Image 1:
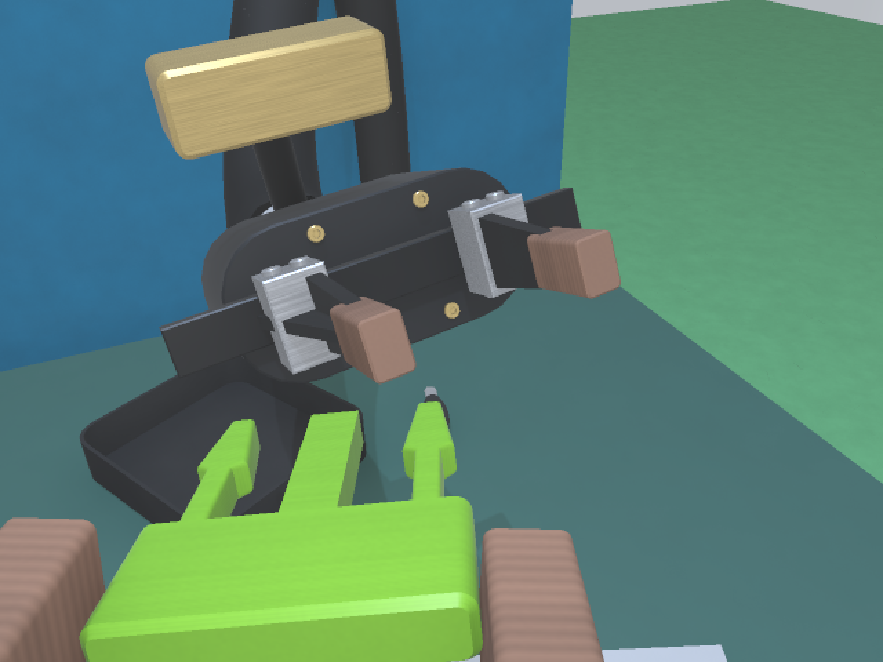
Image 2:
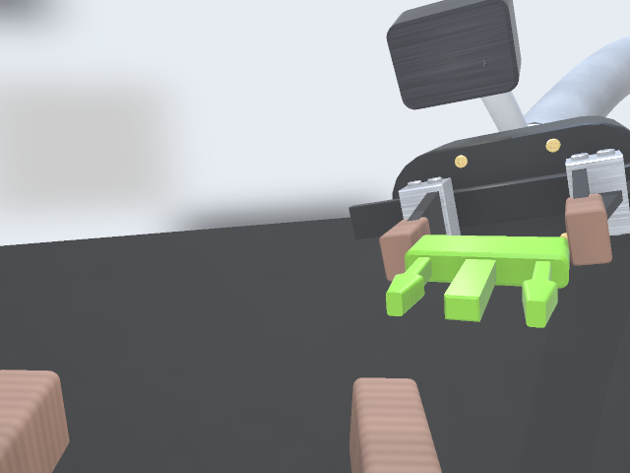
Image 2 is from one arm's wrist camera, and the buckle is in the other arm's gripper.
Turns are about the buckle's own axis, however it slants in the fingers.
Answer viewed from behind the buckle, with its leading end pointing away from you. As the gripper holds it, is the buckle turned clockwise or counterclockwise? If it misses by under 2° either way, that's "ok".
Counterclockwise

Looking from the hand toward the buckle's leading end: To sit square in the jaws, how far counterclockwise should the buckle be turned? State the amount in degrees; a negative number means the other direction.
-8

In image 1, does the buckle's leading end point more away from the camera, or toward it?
Away
